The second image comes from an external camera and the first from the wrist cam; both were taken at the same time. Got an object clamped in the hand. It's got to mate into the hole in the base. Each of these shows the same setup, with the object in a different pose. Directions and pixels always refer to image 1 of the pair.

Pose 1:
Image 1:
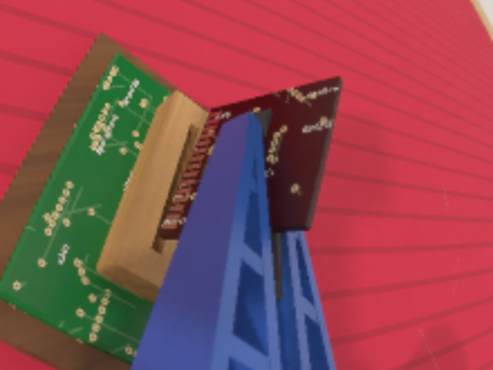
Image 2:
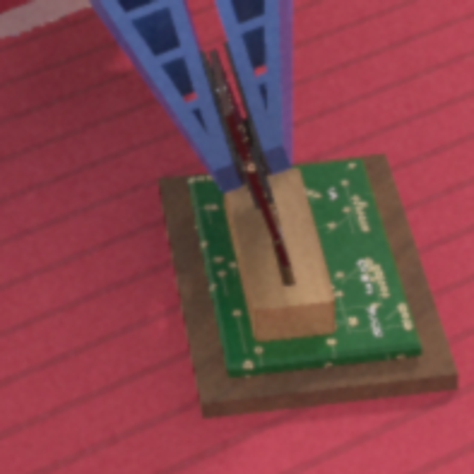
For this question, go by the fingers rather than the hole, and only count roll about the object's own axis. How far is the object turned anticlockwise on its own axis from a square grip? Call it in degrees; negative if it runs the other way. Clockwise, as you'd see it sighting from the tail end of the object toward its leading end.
0.0
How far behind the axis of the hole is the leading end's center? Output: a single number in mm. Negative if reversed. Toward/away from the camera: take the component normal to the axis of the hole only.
2.1
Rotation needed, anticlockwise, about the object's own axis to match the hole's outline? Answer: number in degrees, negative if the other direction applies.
0.0
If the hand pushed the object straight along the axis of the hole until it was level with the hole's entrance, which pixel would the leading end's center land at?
(180, 174)
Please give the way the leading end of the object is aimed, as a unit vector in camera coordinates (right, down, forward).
[-0.81, 0.21, 0.54]

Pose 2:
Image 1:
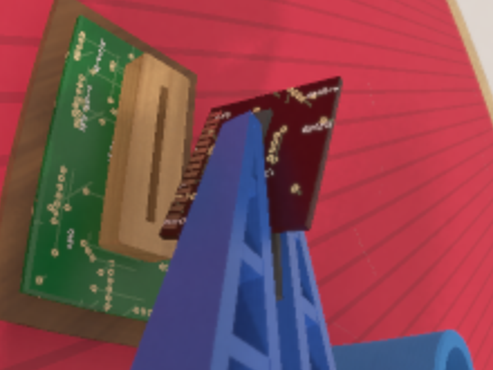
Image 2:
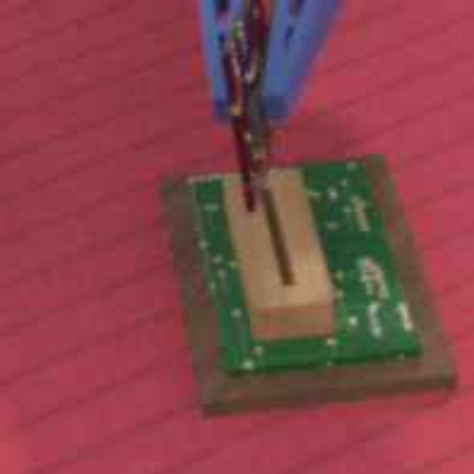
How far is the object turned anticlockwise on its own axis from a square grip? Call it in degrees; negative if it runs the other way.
0.0
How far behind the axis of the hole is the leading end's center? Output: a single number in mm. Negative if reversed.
-3.5
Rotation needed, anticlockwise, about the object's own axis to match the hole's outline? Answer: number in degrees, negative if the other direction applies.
16.8
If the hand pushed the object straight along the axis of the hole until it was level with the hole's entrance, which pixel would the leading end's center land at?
(157, 181)
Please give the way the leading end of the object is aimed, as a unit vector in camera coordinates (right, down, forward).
[-0.81, 0.21, 0.54]

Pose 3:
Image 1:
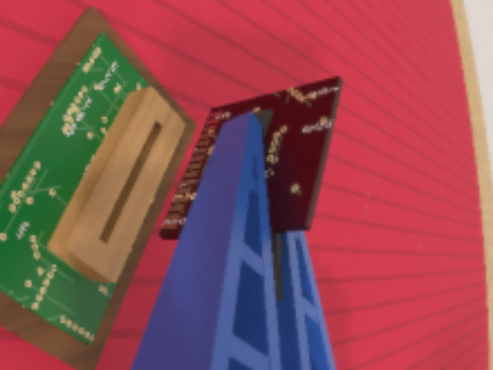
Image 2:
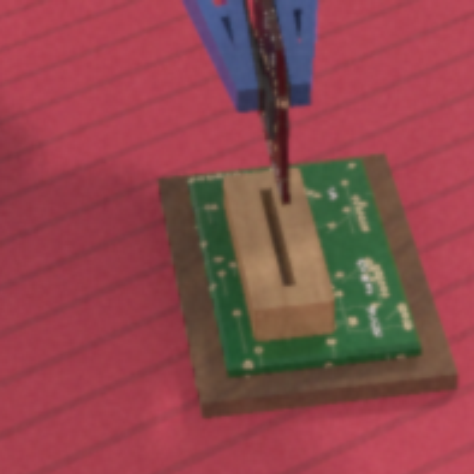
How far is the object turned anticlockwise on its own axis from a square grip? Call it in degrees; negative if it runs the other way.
0.0
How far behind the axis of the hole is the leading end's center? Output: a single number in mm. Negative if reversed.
0.0
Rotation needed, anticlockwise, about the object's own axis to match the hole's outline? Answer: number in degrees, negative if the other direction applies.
0.0
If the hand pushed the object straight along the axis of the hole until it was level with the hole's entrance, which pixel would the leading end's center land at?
(132, 178)
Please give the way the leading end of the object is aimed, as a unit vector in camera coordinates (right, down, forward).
[-0.81, 0.21, 0.54]

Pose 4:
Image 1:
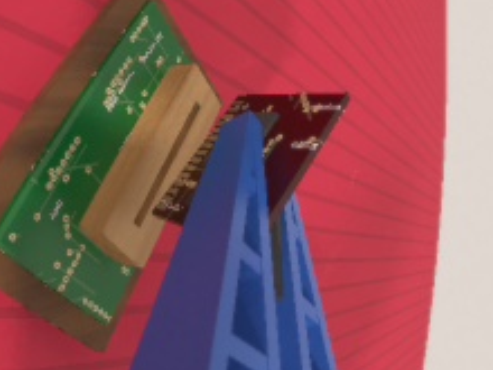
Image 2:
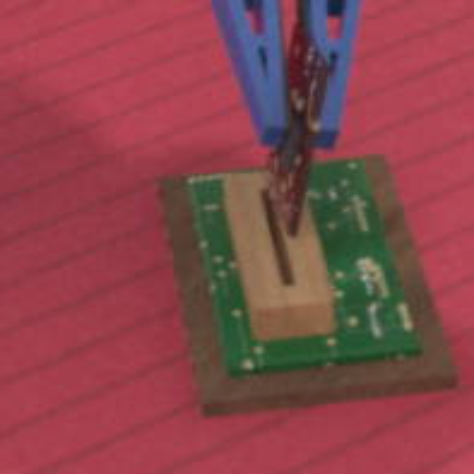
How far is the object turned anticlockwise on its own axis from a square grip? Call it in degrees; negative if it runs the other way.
-1.3
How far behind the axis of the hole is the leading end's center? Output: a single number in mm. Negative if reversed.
0.9
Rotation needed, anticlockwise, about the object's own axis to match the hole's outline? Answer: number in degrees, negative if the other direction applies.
0.9
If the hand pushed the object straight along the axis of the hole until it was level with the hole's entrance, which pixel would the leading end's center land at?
(172, 152)
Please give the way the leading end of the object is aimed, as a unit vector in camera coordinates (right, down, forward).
[-0.64, 0.01, 0.77]
